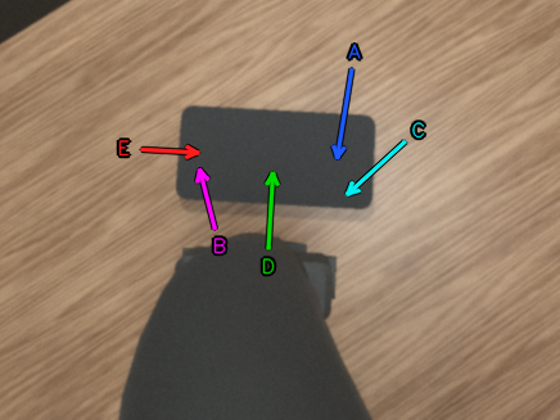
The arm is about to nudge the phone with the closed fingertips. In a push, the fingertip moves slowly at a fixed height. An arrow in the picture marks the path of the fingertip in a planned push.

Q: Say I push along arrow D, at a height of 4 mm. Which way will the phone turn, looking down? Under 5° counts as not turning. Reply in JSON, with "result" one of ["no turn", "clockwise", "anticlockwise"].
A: {"result": "no turn"}

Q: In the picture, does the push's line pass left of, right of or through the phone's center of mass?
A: Through it

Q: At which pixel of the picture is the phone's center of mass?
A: (276, 156)

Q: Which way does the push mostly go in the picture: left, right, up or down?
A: up

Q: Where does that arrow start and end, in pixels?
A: From (268, 248) to (272, 173)
